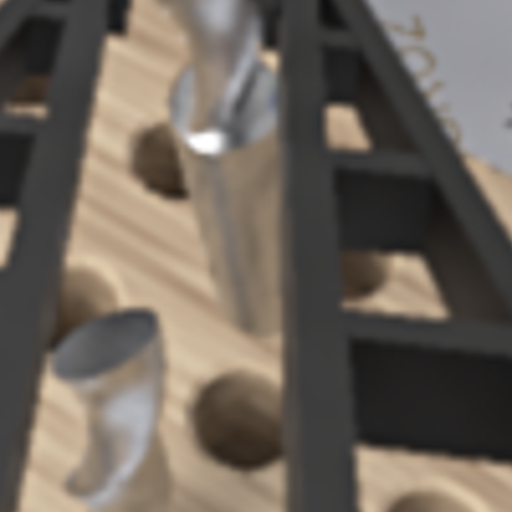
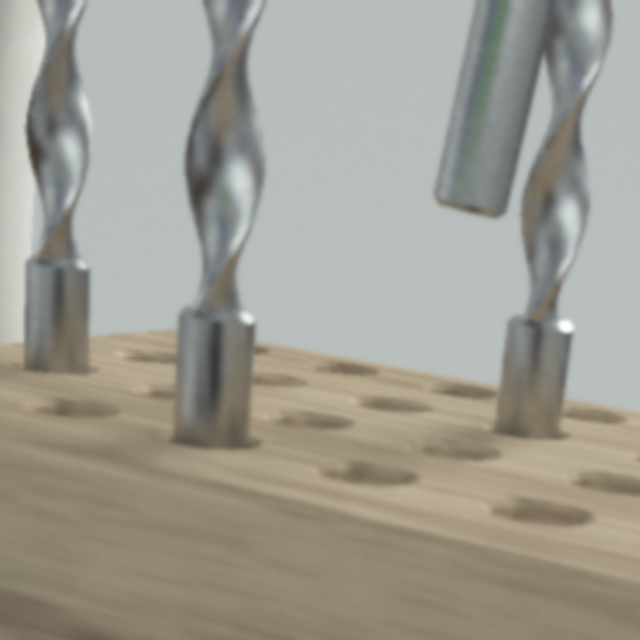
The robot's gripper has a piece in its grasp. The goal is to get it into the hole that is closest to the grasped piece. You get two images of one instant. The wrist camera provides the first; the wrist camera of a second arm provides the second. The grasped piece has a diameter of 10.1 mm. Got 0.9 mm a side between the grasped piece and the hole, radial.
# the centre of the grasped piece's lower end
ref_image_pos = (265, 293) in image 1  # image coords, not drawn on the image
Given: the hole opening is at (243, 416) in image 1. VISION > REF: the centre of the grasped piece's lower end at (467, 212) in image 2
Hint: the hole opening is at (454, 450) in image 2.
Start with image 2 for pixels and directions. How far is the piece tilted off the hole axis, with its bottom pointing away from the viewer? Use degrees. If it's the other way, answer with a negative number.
-1
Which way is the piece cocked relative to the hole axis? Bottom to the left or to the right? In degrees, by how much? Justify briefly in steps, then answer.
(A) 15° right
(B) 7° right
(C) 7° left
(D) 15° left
Bottom at (467, 212)
20 mm back along its center line: (504, 51)
If it were straight, that would be at (485, 47)
The difference has a component of 19.1 px to the right
At about 7.82 px/mm, that's 19.1 / 7.82 = 2.4 mm
Its upper end leans asin(2.4 / 20) = 7° that way, so its bottom points to the left
=> C
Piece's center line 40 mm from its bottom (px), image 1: (220, 79)
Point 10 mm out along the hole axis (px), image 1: (245, 379)
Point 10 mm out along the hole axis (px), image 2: (462, 377)
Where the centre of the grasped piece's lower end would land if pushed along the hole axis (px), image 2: (442, 448)
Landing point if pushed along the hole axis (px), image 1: (258, 421)
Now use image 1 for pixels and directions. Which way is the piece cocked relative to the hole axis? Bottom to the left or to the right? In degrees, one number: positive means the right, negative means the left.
+7
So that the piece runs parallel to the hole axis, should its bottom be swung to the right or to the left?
Left
